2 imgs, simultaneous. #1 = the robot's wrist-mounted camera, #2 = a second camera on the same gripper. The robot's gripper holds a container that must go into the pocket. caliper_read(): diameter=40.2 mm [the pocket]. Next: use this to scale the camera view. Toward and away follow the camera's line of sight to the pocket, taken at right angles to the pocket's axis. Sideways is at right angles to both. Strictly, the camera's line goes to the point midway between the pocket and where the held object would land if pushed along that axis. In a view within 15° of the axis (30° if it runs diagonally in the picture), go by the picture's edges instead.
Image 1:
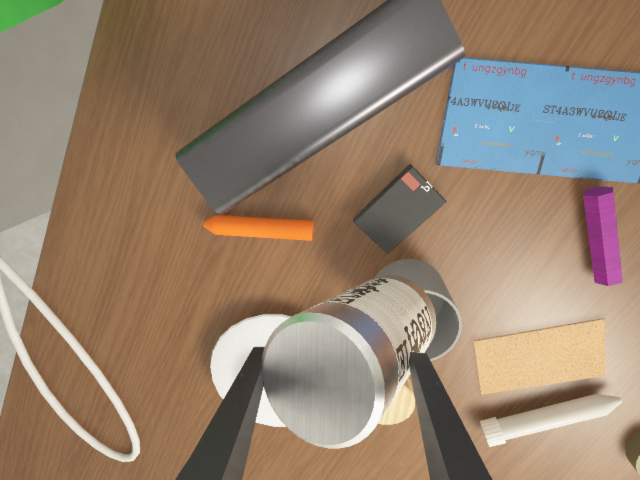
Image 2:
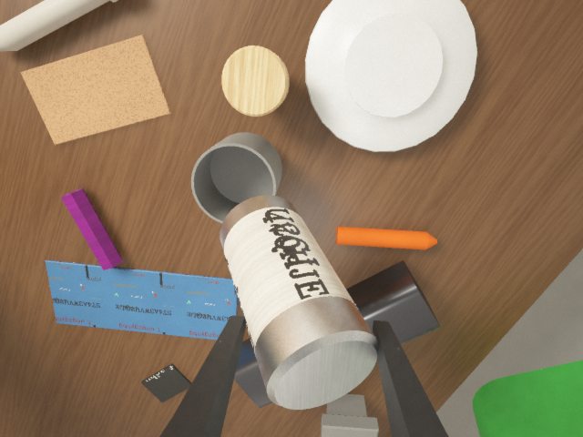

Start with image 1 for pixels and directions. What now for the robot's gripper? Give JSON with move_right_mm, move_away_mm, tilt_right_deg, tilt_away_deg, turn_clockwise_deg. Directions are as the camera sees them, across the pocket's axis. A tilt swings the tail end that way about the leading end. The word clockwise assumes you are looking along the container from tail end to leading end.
{"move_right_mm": 9.8, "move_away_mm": 19.2, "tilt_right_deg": 17, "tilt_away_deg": 22, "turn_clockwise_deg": 0}
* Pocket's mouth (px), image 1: (418, 328)
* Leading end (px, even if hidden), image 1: (393, 316)
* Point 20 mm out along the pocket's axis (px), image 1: (425, 352)
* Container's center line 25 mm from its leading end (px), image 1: (376, 331)
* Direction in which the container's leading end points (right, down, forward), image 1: [0.44, -0.06, 0.90]
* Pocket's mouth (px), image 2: (233, 186)
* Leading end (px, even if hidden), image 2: (259, 227)
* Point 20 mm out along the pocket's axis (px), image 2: (224, 198)
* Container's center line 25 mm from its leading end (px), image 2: (275, 262)
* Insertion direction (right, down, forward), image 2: [0.06, -0.36, 0.93]
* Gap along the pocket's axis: 15.4 mm
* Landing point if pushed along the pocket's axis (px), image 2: (263, 216)
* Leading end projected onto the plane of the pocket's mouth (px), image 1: (389, 299)
